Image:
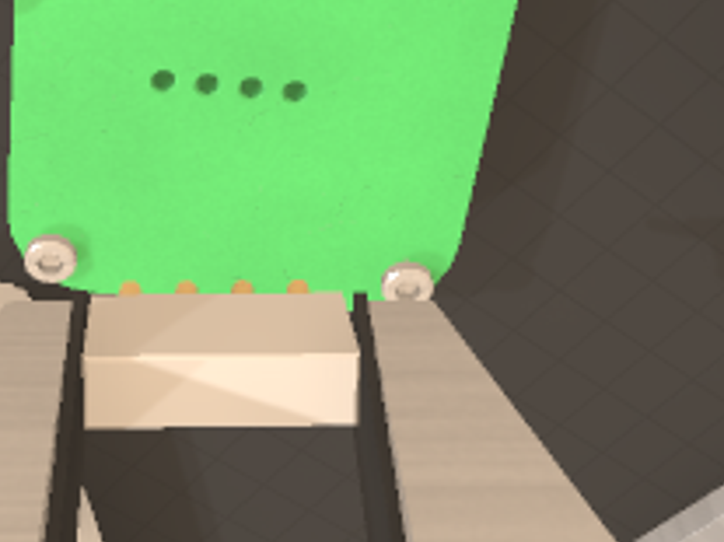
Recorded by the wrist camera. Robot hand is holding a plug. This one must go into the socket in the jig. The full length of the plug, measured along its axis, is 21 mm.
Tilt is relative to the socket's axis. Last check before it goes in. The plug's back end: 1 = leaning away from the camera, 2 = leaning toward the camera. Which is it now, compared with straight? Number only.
2
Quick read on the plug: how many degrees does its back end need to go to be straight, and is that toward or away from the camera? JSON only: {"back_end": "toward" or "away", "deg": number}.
{"back_end": "away", "deg": 16}
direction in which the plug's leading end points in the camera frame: [-0.02, -0.27, 0.96]
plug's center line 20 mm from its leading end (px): [221, 388]
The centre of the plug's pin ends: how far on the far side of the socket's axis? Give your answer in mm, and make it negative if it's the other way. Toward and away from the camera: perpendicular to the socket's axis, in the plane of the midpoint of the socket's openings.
-1.6
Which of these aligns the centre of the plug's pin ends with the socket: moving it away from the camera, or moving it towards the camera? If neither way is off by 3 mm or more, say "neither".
neither
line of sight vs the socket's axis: 30°
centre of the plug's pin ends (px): [214, 290]
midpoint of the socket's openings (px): [229, 87]
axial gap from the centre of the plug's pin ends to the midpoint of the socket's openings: 39.2 mm
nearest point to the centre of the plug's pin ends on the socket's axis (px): [238, 303]
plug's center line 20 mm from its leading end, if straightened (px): [217, 448]
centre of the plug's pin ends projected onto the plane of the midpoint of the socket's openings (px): [210, 75]
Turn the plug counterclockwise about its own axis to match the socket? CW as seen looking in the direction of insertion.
no
